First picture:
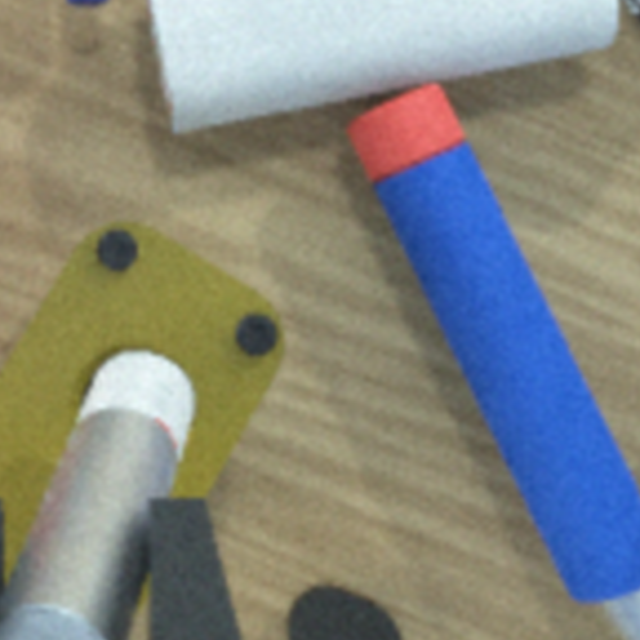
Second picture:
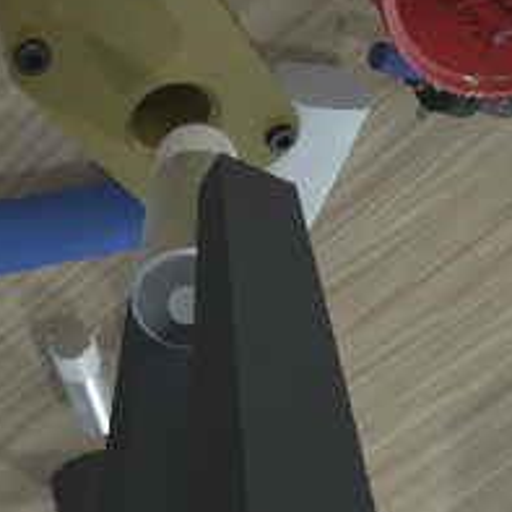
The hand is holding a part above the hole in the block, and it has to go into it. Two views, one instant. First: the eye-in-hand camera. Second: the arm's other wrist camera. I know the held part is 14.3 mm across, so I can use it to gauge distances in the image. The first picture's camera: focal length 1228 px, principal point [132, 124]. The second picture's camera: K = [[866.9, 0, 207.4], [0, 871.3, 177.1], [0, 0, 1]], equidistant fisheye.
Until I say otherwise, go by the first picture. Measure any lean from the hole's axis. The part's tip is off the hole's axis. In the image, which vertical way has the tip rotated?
Up
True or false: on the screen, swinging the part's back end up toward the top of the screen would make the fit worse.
False
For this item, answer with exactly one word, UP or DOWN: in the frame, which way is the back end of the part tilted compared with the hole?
DOWN
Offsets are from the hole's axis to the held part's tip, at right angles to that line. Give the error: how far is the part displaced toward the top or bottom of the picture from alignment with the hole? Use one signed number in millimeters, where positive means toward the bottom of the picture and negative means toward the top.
-2.6 mm
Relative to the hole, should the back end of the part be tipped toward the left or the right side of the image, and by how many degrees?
Toward the right side, 12 degrees
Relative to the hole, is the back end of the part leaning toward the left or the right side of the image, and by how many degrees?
Toward the left side, 12 degrees
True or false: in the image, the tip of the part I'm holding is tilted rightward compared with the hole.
True
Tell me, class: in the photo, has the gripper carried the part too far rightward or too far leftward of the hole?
It has carried it too far rightward.
